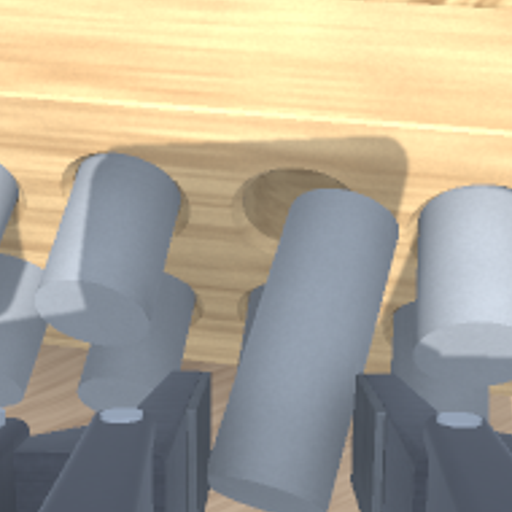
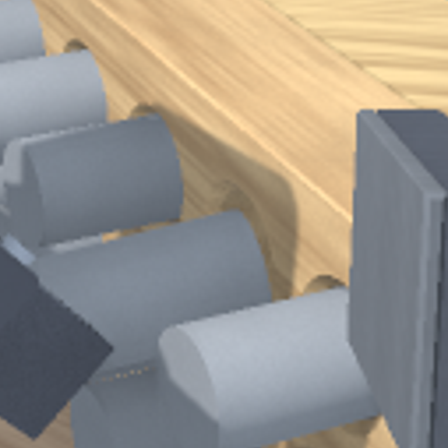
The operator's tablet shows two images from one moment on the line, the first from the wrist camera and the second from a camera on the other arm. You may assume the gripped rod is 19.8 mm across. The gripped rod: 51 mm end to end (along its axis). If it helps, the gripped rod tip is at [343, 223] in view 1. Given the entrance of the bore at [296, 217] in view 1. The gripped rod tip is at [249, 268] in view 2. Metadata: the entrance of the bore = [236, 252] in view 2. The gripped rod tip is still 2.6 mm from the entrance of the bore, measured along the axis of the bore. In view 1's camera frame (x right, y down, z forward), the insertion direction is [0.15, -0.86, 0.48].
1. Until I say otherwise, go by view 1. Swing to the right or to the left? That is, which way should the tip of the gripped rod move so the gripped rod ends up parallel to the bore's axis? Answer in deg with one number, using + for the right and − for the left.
-8.4

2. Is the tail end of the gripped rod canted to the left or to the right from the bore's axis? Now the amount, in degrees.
left, 8.4 degrees

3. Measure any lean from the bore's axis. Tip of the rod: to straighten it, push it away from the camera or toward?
Away

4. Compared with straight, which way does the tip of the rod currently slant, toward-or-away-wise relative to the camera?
Toward the camera

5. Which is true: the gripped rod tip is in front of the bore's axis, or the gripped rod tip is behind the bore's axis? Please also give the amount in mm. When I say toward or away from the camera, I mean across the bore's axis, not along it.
in front, 3 mm

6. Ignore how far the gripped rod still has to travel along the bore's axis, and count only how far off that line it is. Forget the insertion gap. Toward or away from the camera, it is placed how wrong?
Too much toward the camera
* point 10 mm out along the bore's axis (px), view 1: [290, 260]
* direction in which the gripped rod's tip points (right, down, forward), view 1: [0.29, -0.90, 0.34]
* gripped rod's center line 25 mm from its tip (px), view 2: [101, 306]
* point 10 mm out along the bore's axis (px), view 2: [183, 264]
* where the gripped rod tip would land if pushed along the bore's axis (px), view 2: [263, 265]
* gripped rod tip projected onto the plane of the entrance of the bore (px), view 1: [344, 212]
